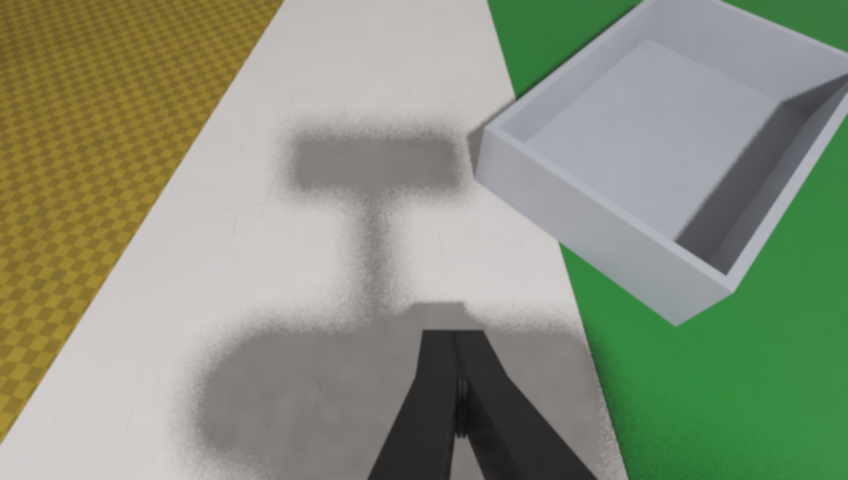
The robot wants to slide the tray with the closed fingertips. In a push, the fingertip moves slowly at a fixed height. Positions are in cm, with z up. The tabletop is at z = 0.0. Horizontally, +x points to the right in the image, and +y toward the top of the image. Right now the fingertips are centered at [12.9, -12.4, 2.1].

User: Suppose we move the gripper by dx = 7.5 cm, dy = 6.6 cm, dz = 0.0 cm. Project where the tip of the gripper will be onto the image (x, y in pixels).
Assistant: [630, 188]

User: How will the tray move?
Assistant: It slides along with almost no turn.

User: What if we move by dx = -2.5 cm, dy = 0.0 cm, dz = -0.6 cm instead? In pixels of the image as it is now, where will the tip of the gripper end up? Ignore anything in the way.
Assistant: [375, 357]

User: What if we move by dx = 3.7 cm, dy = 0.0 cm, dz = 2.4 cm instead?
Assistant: [593, 329]
